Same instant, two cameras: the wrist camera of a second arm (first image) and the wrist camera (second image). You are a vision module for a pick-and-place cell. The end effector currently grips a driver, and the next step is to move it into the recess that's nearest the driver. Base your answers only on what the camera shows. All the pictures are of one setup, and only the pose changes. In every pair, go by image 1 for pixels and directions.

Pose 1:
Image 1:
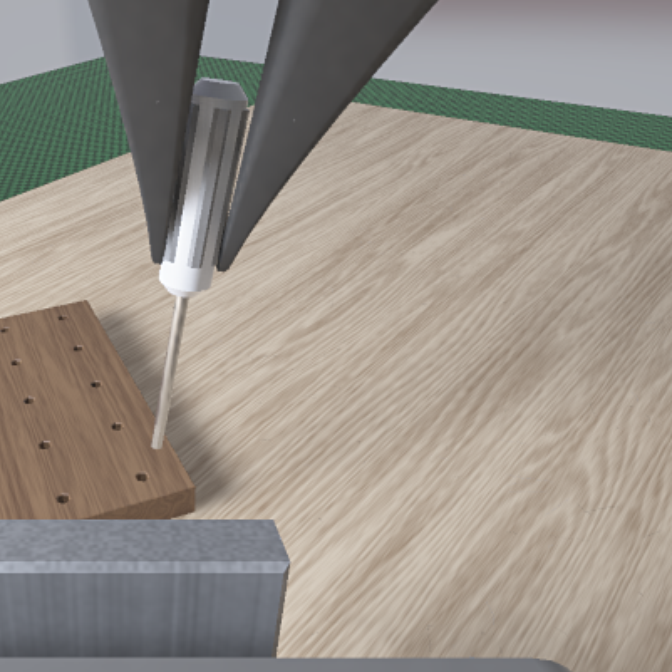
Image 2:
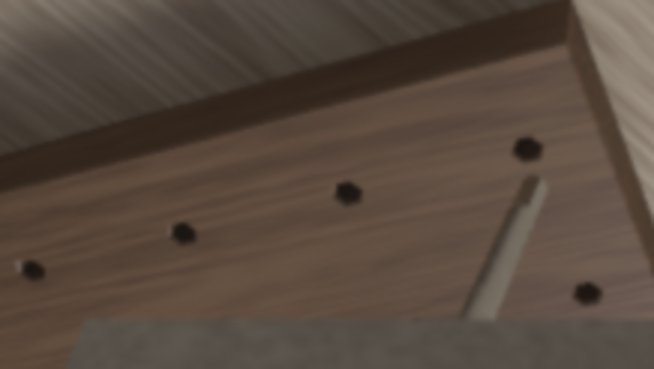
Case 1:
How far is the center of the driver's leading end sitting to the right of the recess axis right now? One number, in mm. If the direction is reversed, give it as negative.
5.6

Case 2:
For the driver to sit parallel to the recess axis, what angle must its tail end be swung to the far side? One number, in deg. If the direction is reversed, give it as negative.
-7
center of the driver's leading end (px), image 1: [156, 446]
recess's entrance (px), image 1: [142, 476]
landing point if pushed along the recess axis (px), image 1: [157, 480]

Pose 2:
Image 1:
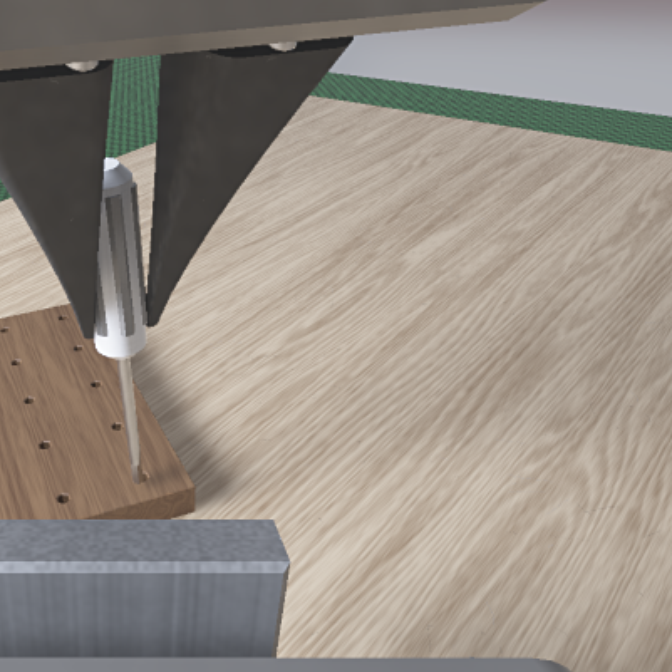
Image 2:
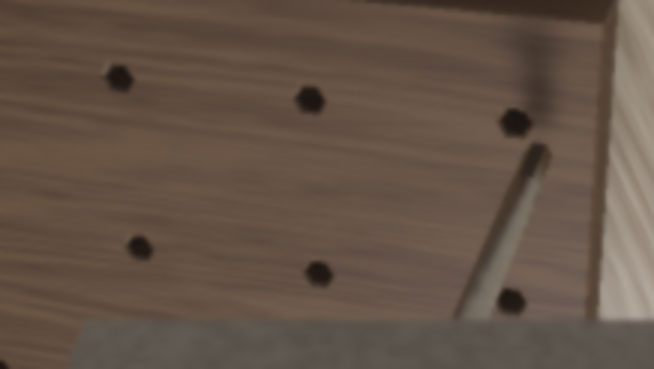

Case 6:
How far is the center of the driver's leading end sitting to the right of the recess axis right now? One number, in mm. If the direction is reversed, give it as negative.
-1.7

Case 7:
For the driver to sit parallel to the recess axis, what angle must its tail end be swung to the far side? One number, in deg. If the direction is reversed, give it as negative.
0
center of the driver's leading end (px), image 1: [137, 480]
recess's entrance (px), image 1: [142, 476]
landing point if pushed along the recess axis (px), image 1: [138, 485]

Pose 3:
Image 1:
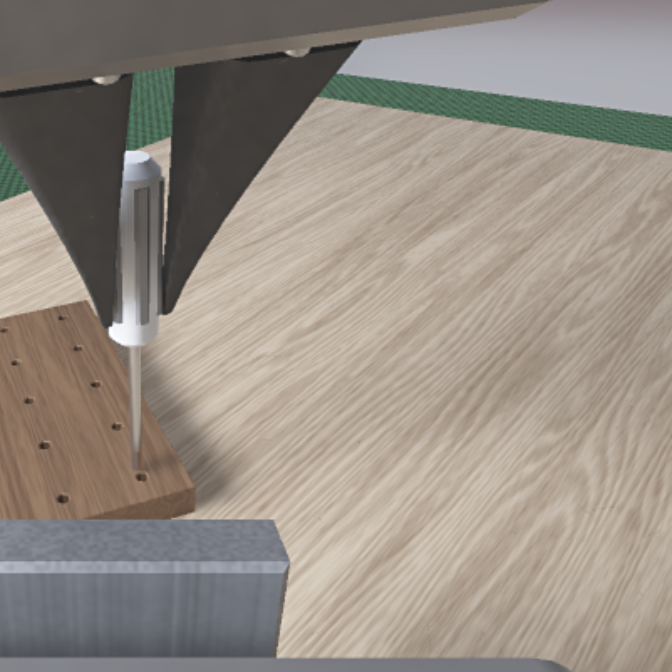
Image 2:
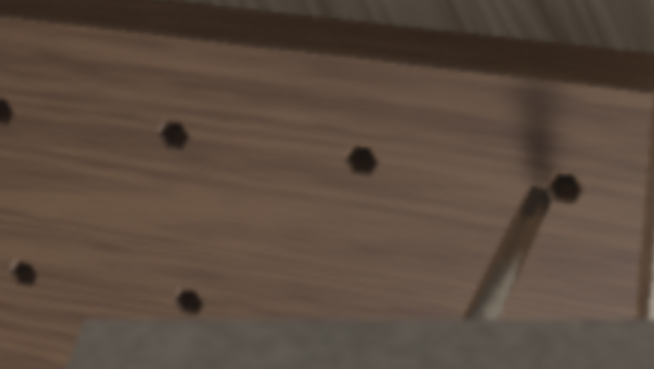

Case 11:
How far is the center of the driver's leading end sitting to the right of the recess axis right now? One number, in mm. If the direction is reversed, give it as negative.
-2.1

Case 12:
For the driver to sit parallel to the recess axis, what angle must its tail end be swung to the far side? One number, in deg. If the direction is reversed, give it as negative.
1
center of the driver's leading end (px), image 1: [136, 467]
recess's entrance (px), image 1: [142, 476]
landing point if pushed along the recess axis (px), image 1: [136, 471]

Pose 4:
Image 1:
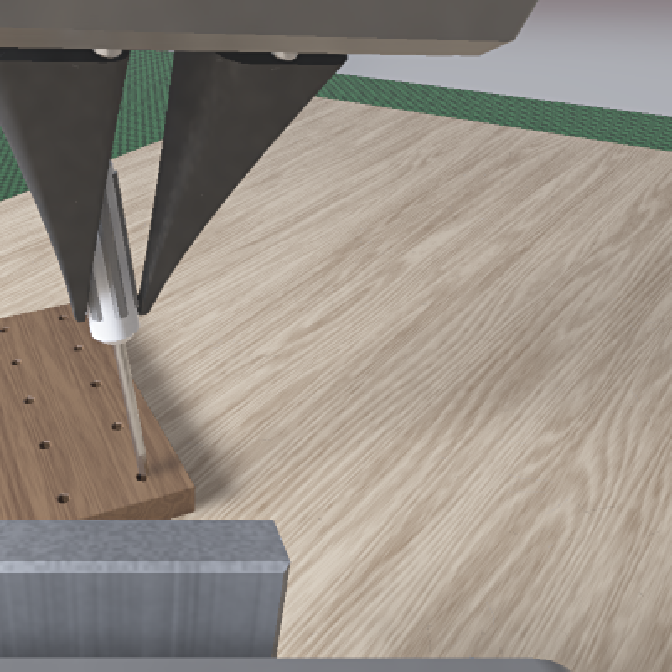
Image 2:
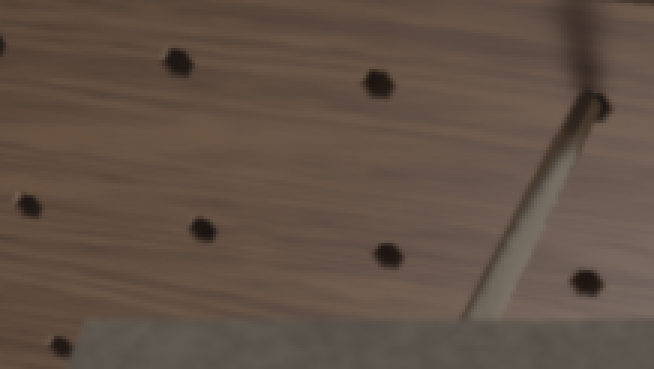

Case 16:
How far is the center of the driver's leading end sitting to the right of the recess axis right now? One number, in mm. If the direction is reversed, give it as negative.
0.8

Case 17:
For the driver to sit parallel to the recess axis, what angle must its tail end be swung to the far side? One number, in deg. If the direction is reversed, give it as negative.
-4
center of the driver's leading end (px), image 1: [144, 472]
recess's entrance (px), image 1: [142, 476]
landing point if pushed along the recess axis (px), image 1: [144, 474]
